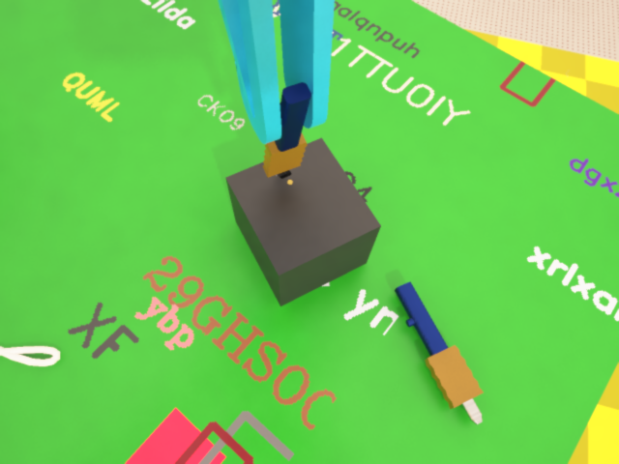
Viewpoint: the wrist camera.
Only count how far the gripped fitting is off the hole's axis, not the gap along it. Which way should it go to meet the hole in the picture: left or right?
Right

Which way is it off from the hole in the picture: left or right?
Left

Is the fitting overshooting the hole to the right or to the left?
left

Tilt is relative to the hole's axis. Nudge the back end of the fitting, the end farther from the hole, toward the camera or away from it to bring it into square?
Away from it

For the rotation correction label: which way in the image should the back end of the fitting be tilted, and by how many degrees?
Left, 5°

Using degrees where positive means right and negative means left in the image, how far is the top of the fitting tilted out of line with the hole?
5°

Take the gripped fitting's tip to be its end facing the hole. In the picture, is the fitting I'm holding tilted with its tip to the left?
Yes
